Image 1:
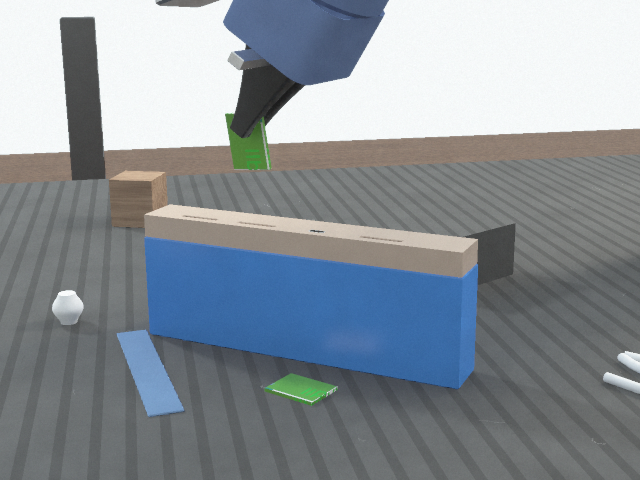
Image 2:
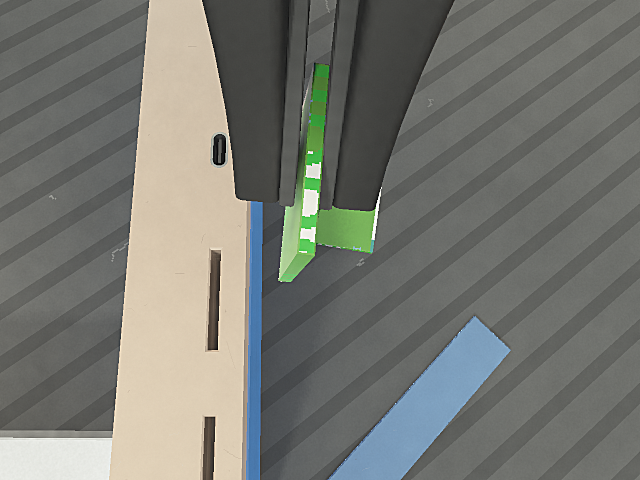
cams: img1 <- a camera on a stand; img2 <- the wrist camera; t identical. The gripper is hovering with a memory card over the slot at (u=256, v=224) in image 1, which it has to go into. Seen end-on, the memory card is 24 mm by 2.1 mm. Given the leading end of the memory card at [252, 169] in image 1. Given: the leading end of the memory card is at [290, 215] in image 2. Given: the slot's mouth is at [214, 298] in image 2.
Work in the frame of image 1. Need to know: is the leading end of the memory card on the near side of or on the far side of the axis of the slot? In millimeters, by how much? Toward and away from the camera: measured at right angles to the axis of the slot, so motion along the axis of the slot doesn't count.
near side, 20 mm
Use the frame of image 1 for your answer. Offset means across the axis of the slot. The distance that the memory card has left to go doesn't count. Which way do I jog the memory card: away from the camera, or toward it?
away
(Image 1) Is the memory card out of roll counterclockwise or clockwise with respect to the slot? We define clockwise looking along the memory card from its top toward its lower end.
clockwise
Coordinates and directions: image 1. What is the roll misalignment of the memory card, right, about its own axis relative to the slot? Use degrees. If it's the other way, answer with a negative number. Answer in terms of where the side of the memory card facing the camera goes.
-5
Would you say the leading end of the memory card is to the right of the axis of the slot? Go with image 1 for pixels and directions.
no
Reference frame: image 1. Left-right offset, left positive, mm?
1 mm
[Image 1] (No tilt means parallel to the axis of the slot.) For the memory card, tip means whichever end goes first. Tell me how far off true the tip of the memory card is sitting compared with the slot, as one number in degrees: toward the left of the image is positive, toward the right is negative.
-7°
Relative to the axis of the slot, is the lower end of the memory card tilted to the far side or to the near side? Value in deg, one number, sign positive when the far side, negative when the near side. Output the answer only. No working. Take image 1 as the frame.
1
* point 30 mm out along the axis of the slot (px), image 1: [255, 173]
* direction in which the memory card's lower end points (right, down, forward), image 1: [0.14, 0.95, 0.30]
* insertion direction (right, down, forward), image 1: [0.01, 0.96, 0.27]
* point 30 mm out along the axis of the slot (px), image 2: [192, 270]
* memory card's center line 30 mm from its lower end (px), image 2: [312, 160]
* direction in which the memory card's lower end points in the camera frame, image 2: [-0.14, 0.18, 0.97]
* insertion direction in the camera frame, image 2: [-0.06, 0.28, 0.96]
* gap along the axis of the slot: 37 mm
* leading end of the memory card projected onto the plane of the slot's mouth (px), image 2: [289, 263]
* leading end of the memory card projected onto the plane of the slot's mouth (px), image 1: [254, 233]
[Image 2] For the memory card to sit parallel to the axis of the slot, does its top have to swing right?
no
